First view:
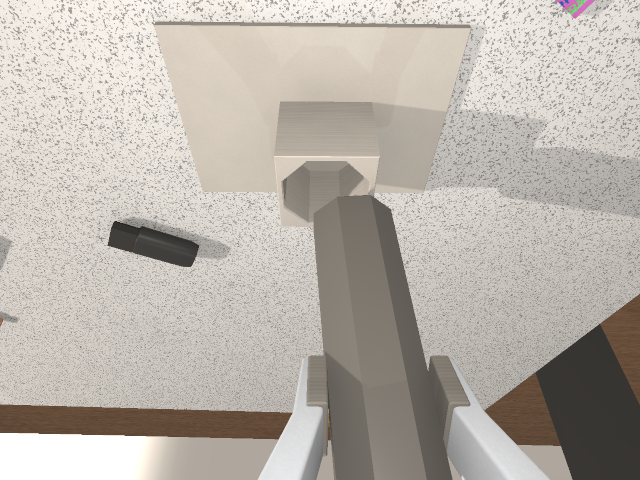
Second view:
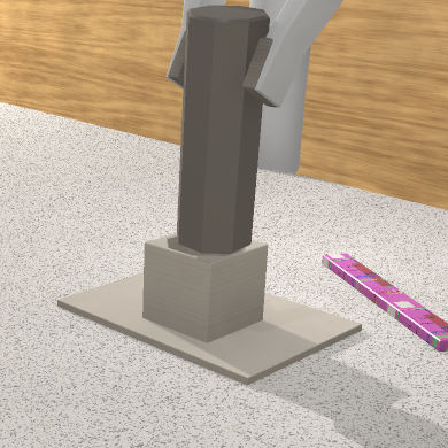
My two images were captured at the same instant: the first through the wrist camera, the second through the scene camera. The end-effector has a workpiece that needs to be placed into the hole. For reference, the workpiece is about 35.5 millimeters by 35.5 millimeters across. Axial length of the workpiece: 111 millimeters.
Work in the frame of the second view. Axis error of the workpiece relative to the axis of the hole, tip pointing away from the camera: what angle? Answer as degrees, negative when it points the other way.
6
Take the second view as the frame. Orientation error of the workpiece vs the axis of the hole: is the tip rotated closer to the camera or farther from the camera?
farther
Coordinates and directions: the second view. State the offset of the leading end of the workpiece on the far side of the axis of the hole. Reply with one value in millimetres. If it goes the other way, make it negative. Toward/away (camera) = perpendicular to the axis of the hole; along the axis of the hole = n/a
-14.6
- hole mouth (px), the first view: [325, 195]
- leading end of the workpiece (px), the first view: [350, 219]
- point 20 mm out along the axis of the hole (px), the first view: [326, 227]
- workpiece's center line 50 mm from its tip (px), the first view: [365, 316]
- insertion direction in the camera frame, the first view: [0.00, -0.78, 0.63]
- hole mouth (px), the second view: [206, 243]
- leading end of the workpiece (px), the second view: [213, 239]
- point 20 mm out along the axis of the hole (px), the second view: [208, 205]
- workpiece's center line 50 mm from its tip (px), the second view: [219, 142]
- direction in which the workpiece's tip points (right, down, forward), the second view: [0.00, 0.90, 0.43]
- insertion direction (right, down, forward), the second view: [-0.01, 0.94, 0.34]
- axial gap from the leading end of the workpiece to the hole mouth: 6.6 mm
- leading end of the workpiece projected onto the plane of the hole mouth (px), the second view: [212, 252]
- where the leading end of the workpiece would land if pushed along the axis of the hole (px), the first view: [350, 209]
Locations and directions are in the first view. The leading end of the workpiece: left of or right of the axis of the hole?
right
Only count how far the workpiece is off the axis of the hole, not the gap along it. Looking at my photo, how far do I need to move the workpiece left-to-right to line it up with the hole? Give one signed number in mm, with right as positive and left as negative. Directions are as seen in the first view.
-11.2 mm
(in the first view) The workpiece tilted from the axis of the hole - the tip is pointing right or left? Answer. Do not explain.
left
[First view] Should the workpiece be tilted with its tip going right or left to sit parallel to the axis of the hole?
right
